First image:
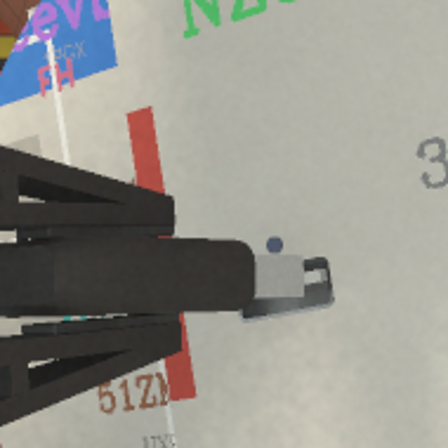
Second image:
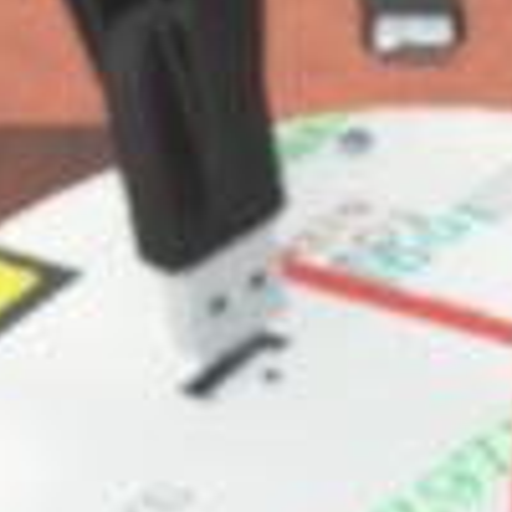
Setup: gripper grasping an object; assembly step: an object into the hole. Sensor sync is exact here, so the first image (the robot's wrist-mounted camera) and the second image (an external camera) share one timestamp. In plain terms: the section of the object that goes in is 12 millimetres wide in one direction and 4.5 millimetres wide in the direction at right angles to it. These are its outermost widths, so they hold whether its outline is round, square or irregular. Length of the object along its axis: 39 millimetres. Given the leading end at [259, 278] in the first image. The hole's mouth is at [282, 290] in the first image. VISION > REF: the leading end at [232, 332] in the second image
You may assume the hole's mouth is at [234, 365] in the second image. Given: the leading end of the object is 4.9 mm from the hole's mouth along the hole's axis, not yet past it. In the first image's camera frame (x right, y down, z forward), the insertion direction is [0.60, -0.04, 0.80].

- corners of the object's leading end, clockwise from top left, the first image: [216, 260], [304, 255], [305, 296], [217, 300]
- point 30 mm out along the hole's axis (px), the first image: [108, 303]
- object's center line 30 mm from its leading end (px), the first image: [74, 277]
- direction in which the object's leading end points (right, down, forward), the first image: [0.61, 0.00, 0.79]
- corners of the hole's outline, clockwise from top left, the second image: [177, 391], [256, 330], [291, 340], [212, 402]
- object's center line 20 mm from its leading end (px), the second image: [200, 167]
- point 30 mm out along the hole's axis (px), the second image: [177, 116]
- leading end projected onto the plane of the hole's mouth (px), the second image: [241, 371]
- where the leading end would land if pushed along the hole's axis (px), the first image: [284, 276]

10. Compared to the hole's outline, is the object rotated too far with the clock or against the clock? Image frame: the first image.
with

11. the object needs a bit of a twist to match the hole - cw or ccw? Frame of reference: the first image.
ccw

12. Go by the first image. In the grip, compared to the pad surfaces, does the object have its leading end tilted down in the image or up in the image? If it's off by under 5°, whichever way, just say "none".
none

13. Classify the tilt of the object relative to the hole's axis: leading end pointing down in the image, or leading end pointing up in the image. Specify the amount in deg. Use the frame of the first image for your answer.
down, 2.2°

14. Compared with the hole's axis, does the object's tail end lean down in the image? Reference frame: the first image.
no

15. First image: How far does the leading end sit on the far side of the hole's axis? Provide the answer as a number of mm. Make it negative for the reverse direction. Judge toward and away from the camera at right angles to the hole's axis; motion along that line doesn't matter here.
-0.4

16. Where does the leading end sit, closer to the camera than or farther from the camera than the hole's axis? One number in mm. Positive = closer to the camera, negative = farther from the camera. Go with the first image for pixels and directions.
+0.4
